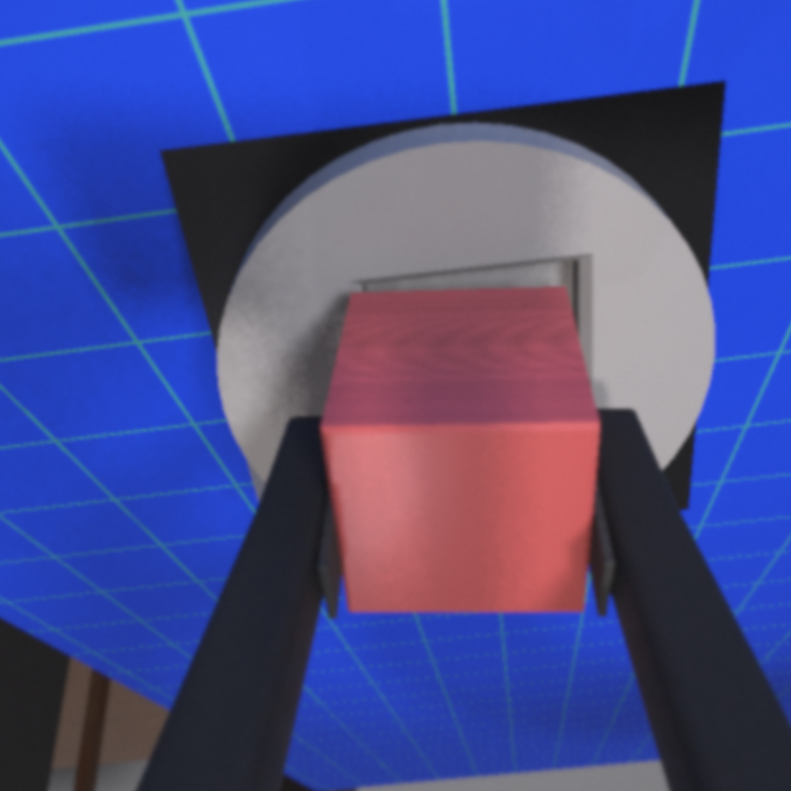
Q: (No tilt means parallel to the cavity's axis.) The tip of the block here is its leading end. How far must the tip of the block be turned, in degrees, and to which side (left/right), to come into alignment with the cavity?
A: 4 degrees, left
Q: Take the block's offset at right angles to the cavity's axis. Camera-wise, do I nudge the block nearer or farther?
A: farther
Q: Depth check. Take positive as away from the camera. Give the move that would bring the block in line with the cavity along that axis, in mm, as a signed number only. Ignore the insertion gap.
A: +3.6
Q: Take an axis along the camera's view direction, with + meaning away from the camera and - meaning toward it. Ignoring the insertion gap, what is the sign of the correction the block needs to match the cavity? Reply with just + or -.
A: +
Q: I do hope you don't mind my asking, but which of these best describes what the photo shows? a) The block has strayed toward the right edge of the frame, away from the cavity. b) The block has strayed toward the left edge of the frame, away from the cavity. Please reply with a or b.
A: b
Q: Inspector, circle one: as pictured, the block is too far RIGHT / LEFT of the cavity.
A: Left
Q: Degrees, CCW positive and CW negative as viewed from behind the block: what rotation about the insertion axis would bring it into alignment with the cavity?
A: 3°
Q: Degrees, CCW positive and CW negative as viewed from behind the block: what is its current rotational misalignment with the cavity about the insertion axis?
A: -3°
